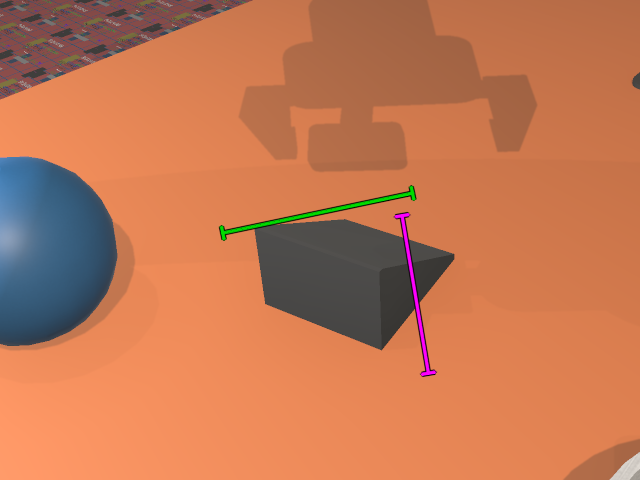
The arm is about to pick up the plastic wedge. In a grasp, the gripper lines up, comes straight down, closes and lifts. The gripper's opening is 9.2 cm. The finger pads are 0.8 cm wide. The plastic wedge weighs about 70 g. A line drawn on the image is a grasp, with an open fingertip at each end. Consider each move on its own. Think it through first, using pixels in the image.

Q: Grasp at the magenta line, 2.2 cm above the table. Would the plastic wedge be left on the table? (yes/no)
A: Open fingertips: [402, 215] and [428, 373]
Way in: clear.
The fingers overlap it by 0.8 cm from their tips.
They meet a corner or a slope.
That's too steep for friction to hold.
Answer: yes

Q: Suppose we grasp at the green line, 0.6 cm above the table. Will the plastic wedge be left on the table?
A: Open fingertips: [222, 232] and [412, 193]
Way in: clear.
Between the pads: nothing. They close 0.5 cm to the side of it.
Answer: Yes
